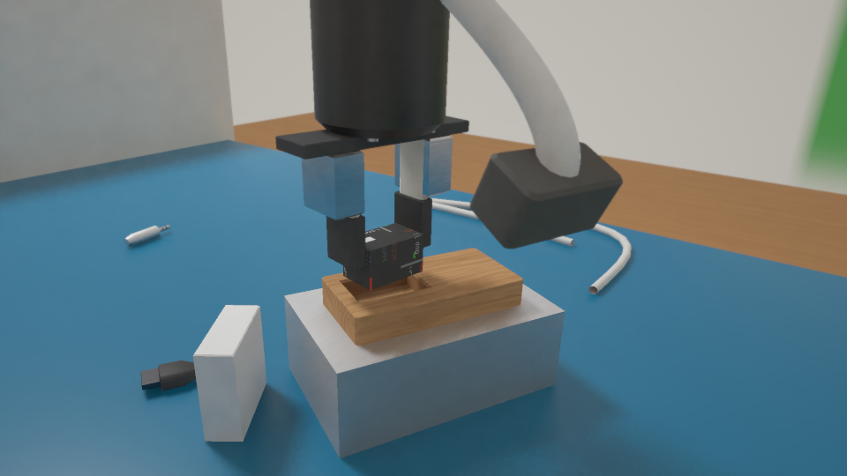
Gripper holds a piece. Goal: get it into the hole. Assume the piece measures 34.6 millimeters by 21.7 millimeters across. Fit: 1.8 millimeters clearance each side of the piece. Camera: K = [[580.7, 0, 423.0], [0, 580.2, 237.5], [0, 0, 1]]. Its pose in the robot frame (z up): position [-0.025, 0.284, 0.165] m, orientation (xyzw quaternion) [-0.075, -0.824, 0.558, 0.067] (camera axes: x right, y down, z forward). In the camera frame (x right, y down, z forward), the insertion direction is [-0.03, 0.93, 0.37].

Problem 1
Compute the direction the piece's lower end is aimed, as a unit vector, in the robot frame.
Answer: [0.00, 0.00, -1.00]
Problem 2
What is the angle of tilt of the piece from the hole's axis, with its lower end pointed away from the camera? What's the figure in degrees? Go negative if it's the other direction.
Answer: 0
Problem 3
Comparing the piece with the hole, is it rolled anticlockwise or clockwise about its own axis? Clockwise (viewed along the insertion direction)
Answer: Anticlockwise
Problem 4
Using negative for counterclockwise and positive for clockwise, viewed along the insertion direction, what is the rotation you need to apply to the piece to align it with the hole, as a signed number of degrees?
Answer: +14°
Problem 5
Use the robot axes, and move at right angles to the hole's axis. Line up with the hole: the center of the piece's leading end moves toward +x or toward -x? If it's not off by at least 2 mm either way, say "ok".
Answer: ok
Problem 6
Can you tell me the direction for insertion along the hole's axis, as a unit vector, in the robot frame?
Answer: [0.00, 0.00, -1.00]
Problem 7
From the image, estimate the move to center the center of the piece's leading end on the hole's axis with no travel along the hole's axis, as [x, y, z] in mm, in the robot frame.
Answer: [-1.1, -1.5, 0.0]
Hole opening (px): (385, 283)
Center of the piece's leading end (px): (383, 273)
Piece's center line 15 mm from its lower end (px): (383, 246)
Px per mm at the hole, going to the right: 1.9
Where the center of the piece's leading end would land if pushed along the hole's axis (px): (383, 285)
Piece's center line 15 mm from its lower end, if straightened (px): (383, 246)
